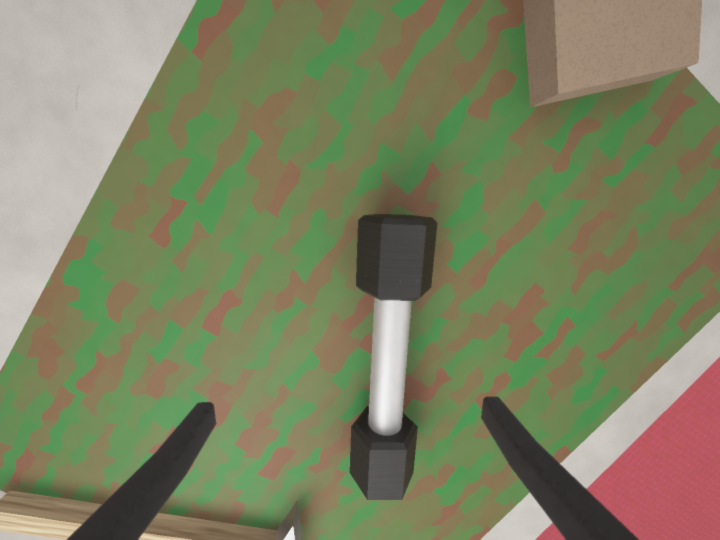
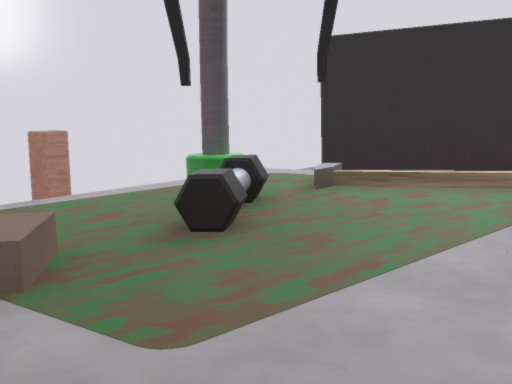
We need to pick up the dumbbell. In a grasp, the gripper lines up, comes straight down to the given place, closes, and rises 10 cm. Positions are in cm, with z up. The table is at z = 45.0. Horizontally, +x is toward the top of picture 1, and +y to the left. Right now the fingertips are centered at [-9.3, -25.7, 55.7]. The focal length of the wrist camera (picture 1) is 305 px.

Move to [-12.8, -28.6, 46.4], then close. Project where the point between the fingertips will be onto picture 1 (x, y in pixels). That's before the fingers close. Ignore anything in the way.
[391, 361]

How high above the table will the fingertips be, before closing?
1.4 cm

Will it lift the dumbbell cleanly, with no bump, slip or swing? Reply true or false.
true
